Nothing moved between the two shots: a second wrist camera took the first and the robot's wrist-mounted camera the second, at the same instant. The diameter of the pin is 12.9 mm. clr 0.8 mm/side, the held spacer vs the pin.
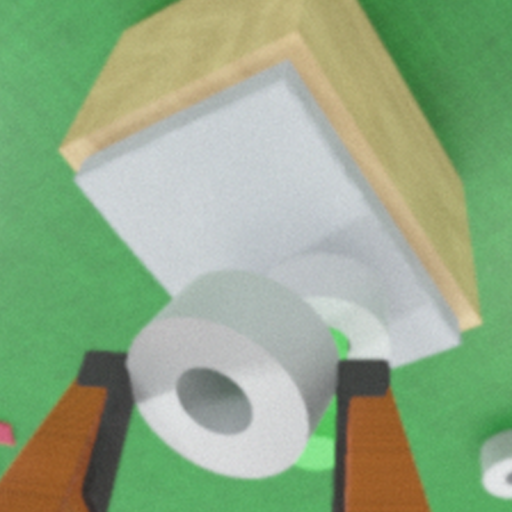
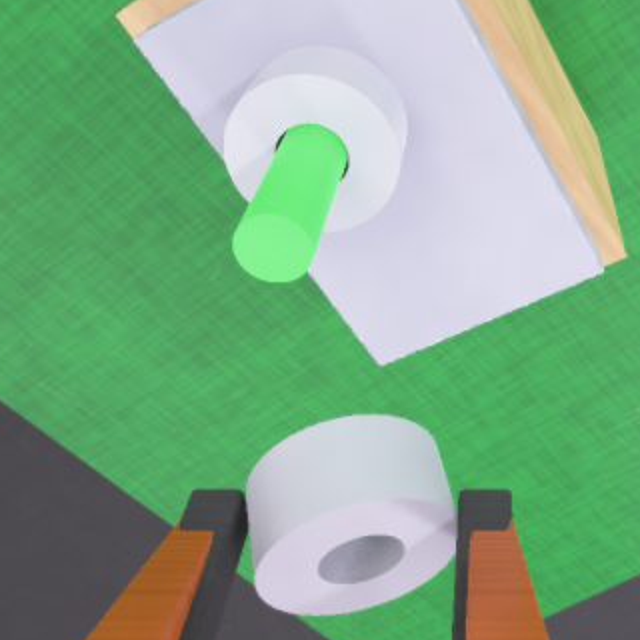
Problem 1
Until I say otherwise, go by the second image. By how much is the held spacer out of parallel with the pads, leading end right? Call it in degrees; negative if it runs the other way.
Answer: -17.3
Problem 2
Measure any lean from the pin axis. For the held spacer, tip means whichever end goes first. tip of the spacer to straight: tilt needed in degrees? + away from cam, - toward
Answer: +5.1°
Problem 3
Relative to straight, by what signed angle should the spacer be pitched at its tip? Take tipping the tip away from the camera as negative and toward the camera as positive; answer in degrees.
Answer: -5.1°
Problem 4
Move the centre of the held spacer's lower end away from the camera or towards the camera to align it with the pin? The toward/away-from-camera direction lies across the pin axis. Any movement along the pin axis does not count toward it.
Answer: towards
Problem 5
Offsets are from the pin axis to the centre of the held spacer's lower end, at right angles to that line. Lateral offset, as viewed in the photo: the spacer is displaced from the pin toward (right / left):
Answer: Right
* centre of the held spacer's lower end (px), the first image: [253, 349]
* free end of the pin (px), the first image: [314, 453]
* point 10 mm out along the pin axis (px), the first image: [312, 489]
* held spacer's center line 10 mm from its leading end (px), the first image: [230, 380]
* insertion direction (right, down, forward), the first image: [0.00, -0.51, 0.86]
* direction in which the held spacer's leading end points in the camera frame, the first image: [0.30, -0.32, 0.90]
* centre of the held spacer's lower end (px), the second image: [344, 475]
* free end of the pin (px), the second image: [273, 249]
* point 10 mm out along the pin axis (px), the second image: [258, 284]
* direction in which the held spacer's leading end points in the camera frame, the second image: [-0.30, -0.64, 0.71]
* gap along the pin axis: 7.8 mm
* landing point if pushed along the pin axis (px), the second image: [351, 443]
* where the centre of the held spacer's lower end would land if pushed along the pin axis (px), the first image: [257, 320]
